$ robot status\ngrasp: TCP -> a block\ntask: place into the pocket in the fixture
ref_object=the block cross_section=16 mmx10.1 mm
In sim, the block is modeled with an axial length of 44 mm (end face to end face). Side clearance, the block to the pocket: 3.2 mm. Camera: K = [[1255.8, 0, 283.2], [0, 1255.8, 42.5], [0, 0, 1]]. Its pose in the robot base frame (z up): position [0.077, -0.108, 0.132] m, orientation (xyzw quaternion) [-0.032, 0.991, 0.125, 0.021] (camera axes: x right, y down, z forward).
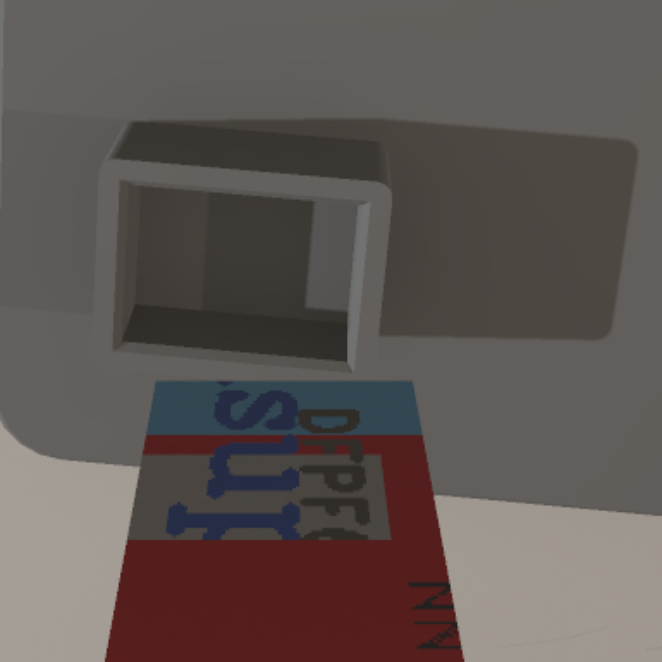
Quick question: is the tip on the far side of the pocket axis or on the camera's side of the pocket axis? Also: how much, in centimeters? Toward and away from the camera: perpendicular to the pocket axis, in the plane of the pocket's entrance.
0.8 cm to the camera's side
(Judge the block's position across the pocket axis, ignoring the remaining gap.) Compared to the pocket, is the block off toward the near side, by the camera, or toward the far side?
Toward the near side, 8 mm.
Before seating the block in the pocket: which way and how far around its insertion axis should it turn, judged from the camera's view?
clockwise 4°
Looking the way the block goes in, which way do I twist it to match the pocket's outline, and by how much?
Clockwise, 4°
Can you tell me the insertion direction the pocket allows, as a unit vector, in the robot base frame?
[0.00, 0.00, -1.00]
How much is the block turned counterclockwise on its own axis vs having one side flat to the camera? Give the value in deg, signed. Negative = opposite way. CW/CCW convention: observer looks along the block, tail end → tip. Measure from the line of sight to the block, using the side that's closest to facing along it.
0
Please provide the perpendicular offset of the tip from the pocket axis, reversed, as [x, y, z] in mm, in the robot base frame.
[6.0, 7.7, 0.0]
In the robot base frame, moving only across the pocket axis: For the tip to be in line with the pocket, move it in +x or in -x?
+x
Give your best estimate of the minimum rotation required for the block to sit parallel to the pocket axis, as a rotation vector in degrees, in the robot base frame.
[2, 3, 0]
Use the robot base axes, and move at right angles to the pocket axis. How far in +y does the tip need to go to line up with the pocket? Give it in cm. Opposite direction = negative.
0.8
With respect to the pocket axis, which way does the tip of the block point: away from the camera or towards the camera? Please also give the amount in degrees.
1 deg towards
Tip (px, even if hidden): (284, 445)
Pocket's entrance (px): (238, 277)
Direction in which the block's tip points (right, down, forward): [0.00, -0.28, 0.96]
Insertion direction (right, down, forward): [0.05, -0.25, 0.97]
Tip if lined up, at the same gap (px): (186, 542)
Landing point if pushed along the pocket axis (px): (305, 208)
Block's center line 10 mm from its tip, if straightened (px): (275, 544)
